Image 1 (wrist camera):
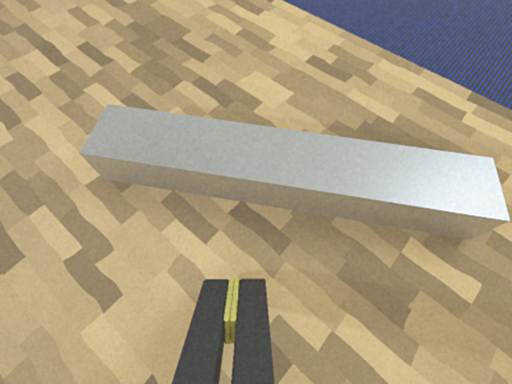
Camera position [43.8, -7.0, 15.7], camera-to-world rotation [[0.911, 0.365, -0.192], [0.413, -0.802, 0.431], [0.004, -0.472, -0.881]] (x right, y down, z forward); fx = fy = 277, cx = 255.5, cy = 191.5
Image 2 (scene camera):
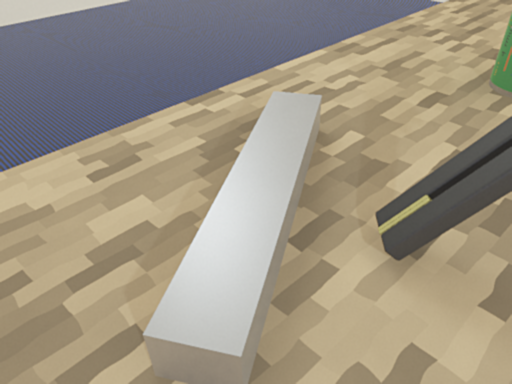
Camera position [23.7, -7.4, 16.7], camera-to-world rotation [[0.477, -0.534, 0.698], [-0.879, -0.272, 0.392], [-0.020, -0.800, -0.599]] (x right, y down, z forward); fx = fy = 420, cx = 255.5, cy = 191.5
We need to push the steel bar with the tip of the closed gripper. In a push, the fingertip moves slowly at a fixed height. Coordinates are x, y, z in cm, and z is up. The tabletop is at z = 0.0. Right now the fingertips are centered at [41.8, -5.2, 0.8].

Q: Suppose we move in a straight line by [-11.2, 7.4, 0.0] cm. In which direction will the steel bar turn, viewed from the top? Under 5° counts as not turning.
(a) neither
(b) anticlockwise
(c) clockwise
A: c
